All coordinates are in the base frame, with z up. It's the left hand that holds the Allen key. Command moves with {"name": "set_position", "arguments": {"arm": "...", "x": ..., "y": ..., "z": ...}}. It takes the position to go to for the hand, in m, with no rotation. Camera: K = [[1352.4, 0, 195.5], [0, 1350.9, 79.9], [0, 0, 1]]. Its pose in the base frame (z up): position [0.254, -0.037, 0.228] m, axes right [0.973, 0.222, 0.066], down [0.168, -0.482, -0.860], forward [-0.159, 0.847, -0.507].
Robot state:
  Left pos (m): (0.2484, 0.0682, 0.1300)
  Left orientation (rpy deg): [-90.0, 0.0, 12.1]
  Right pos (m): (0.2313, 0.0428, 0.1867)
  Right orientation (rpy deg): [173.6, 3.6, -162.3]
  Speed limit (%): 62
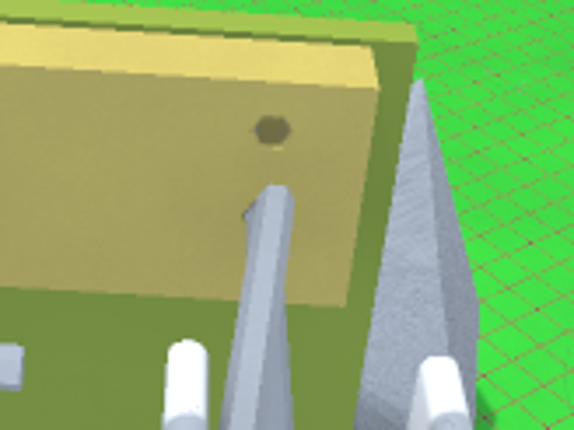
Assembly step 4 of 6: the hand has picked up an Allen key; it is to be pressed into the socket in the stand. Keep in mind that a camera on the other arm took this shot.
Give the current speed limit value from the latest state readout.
62%

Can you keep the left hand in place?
{"name": "set_position", "arguments": {"arm": "left", "x": 0.2484, "y": 0.0682, "z": 0.1300}}

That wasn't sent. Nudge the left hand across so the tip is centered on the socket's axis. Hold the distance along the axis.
{"name": "set_position", "arguments": {"arm": "left", "x": 0.2481, "y": 0.0681, "z": 0.1314}}
